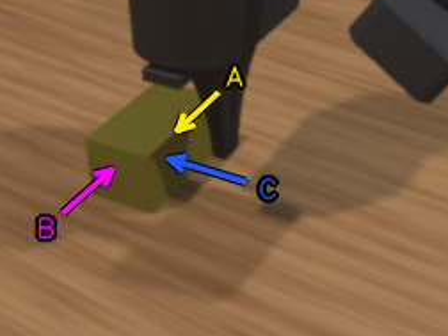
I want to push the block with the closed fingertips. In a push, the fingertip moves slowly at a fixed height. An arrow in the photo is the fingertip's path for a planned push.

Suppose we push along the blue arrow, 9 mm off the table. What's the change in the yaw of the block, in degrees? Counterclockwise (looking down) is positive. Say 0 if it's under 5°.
0
